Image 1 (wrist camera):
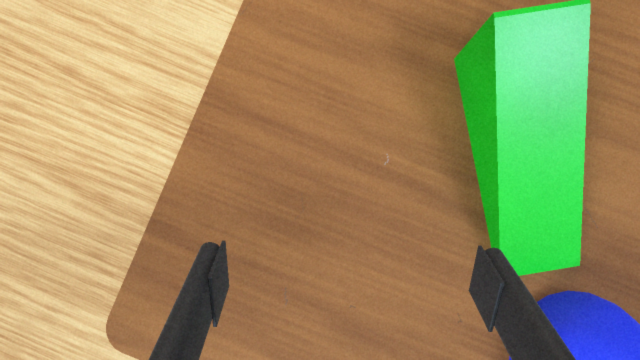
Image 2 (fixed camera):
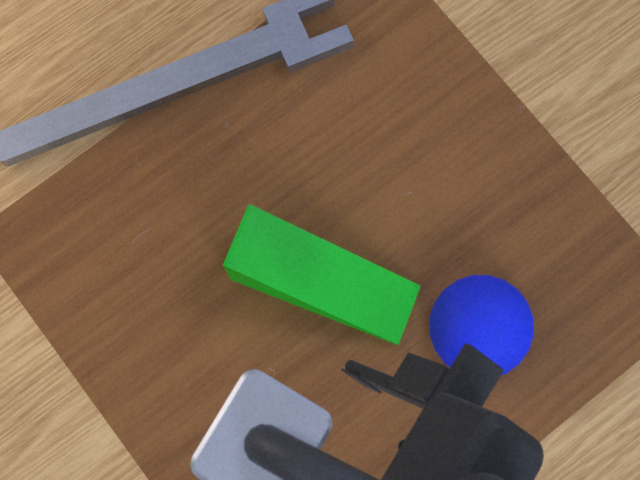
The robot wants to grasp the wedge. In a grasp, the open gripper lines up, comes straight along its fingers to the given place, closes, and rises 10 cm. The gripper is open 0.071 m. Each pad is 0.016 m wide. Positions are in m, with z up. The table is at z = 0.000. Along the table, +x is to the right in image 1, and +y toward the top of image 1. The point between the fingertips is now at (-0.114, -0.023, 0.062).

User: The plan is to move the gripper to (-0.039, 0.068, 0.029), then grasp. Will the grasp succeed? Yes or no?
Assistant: Yes

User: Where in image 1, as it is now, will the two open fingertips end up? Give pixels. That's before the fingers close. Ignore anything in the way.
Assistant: (442, 17) and (624, 21)
